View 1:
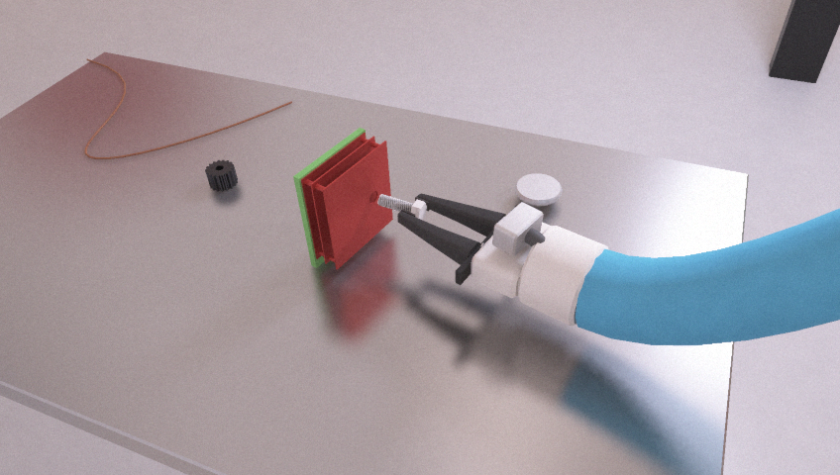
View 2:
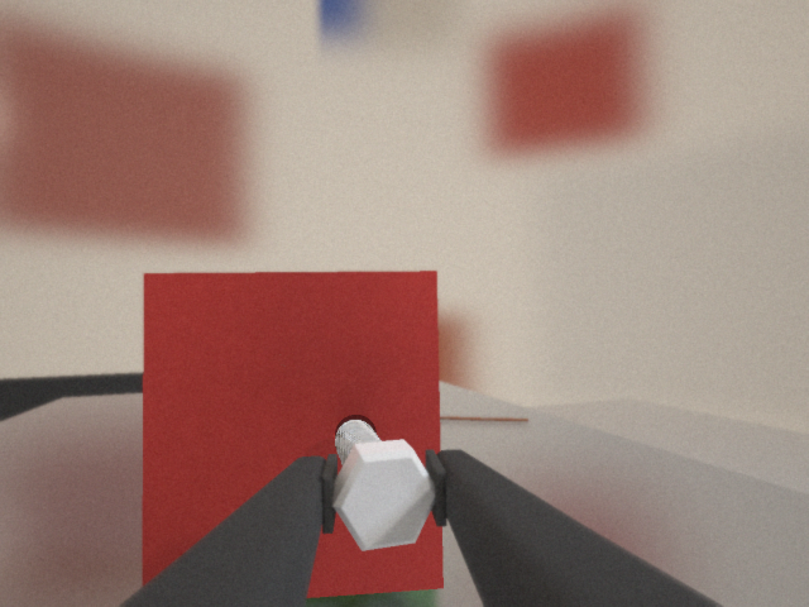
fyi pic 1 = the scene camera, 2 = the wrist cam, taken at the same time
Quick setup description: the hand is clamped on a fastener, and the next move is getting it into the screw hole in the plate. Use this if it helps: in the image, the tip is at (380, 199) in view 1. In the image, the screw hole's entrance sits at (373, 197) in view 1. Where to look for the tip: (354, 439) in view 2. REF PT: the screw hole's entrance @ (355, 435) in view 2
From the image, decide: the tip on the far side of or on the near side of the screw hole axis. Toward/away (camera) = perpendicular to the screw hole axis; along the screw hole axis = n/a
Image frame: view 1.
Near side
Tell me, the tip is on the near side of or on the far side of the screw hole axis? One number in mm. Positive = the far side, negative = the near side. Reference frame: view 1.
-1.0
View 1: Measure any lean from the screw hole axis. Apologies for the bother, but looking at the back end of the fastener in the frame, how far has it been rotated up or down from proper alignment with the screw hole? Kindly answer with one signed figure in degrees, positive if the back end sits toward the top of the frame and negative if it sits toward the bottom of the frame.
+6°
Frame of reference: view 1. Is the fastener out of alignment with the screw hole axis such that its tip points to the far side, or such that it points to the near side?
Near side
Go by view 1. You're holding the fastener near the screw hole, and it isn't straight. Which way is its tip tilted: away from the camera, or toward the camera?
toward
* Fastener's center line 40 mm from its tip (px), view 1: (416, 210)
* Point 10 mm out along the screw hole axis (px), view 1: (381, 200)
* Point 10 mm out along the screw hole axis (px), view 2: (355, 444)
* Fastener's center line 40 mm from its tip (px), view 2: (382, 489)
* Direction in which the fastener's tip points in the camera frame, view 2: [-0.25, 0.03, 0.97]
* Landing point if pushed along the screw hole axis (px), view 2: (355, 431)
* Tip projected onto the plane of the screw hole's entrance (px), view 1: (373, 196)
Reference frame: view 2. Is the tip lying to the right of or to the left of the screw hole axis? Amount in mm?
Left, 0.1 mm
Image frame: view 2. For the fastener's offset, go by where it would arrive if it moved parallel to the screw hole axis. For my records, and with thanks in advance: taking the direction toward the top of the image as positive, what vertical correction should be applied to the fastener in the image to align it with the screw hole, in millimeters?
-1.2 mm
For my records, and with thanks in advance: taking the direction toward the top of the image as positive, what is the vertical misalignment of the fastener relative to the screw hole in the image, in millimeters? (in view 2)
+1.2 mm
